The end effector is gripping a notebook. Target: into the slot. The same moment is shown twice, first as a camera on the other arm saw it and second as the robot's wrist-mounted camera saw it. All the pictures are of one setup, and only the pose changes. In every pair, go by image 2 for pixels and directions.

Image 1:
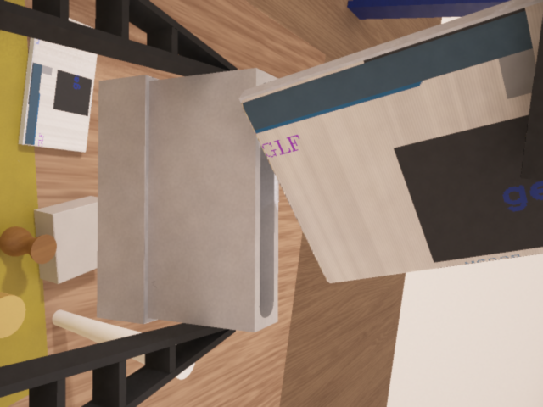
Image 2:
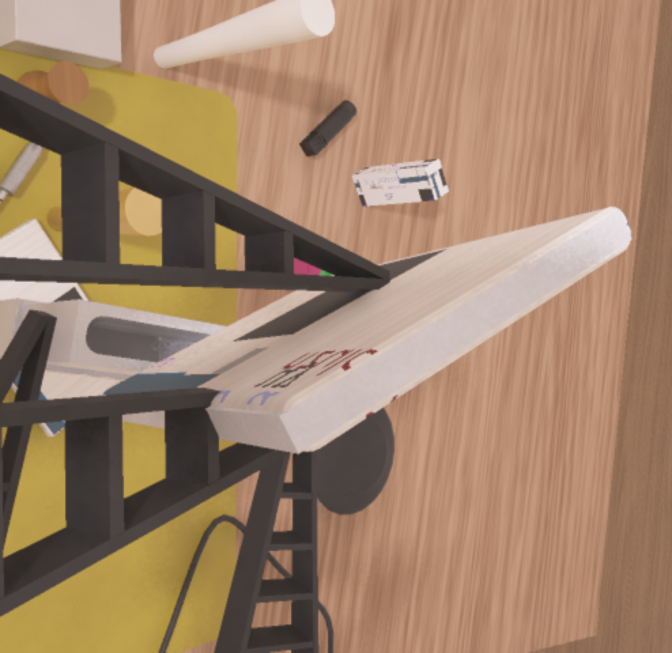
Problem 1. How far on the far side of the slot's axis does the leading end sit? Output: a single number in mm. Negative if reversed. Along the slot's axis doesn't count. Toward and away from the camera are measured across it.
-1
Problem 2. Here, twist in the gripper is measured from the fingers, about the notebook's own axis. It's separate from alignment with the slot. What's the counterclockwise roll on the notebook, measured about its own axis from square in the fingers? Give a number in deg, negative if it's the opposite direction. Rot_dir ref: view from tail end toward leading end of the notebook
+26
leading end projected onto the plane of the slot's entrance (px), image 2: (213, 343)
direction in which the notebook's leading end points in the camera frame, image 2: [-0.54, 0.07, 0.84]

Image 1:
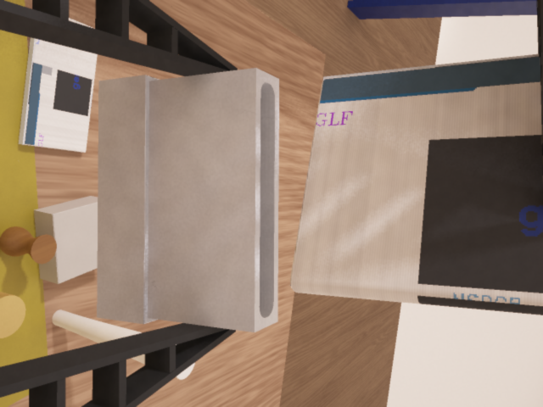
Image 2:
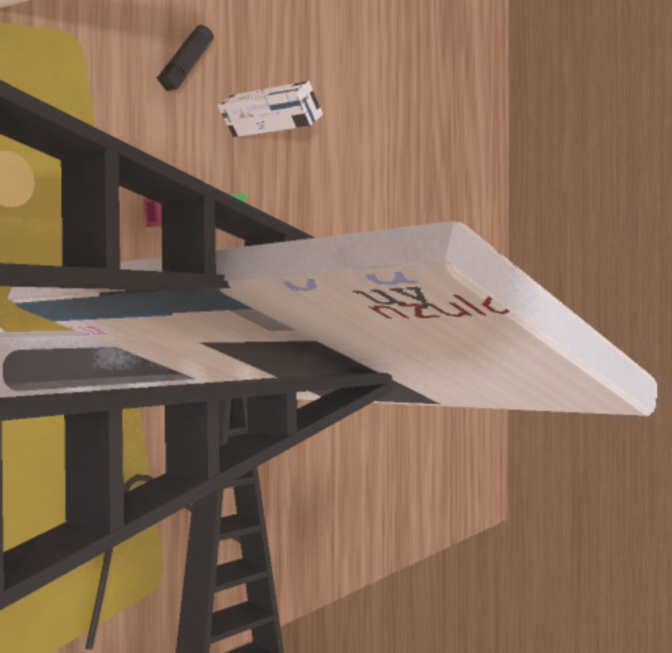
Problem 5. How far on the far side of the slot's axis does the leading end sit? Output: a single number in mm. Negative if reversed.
-6
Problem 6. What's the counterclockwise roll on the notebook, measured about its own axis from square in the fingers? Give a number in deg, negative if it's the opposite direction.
-22
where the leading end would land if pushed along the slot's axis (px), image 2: (119, 343)
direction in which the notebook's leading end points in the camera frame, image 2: [-0.79, 0.03, 0.61]

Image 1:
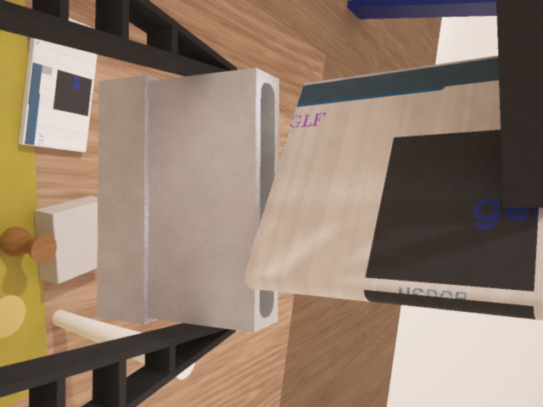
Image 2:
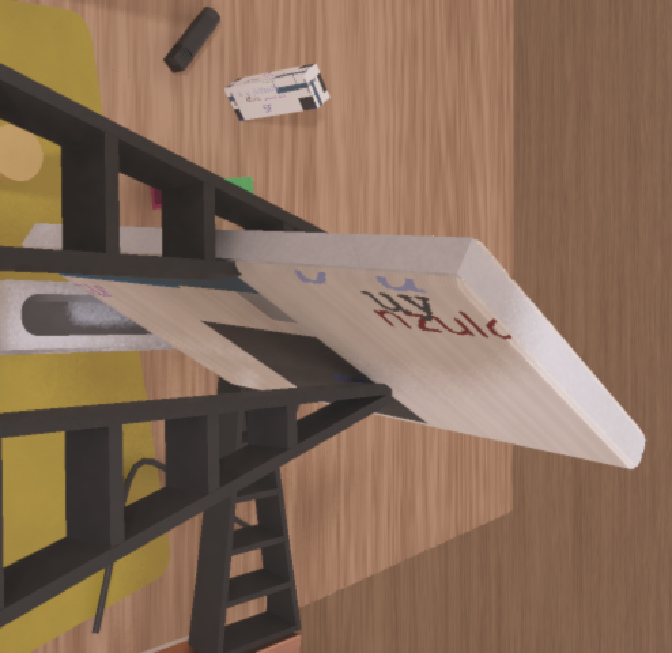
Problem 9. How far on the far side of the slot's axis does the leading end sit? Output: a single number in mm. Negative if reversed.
-6
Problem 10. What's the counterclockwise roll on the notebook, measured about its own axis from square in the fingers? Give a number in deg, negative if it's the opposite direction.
-29
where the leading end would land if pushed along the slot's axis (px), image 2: (138, 313)
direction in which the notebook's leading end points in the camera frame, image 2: [-0.78, -0.08, 0.62]

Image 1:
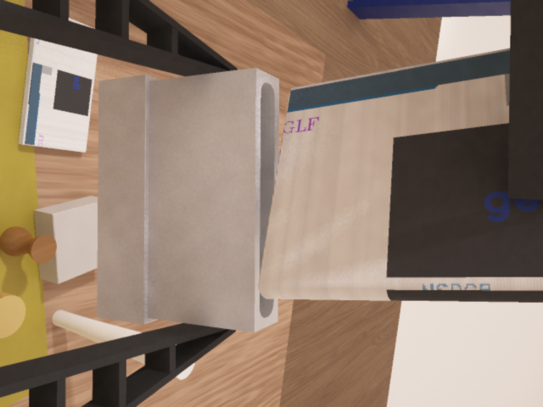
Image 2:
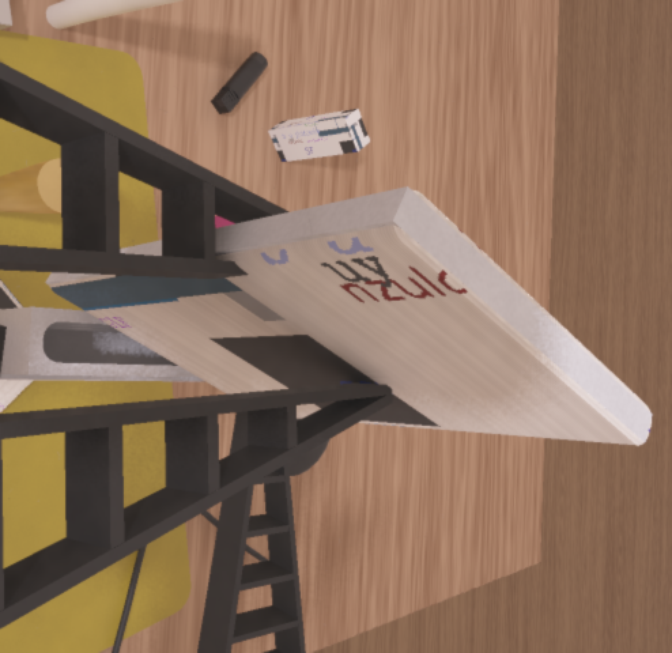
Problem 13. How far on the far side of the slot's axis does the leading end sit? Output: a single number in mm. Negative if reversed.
-4
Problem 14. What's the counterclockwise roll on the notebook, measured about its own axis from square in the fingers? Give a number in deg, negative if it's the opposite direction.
-31
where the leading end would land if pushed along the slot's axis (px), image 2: (165, 346)
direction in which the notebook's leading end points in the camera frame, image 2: [-0.71, 0.04, 0.70]
